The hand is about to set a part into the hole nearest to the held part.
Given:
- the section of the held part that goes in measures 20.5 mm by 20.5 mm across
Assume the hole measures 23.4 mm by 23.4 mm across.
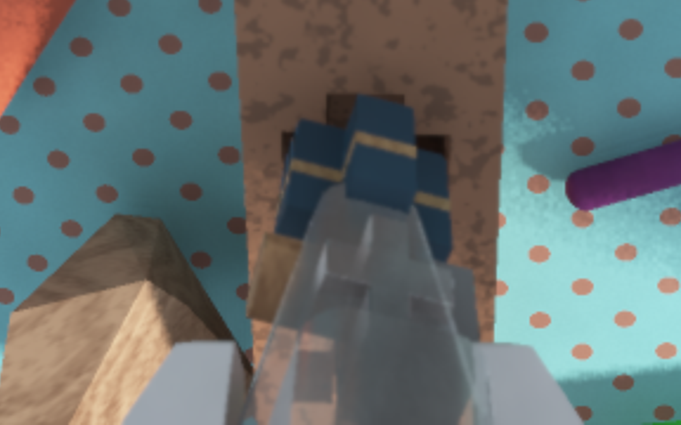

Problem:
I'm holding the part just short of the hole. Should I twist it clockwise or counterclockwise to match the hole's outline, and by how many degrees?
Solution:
Counterclockwise, 16 degrees.

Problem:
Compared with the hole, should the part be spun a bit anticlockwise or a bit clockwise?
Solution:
anticlockwise

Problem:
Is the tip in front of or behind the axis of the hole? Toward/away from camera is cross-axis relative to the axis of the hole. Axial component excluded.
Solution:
in front

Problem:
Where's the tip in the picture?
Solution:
(364, 157)

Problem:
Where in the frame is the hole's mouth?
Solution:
(365, 164)

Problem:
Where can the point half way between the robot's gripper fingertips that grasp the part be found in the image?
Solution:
(354, 358)

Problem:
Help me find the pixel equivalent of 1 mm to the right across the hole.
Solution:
7.2

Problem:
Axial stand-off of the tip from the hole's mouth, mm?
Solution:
2.9 mm

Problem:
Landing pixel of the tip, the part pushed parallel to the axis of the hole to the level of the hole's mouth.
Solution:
(365, 142)

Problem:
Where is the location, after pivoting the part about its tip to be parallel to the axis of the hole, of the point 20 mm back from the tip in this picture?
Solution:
(359, 288)
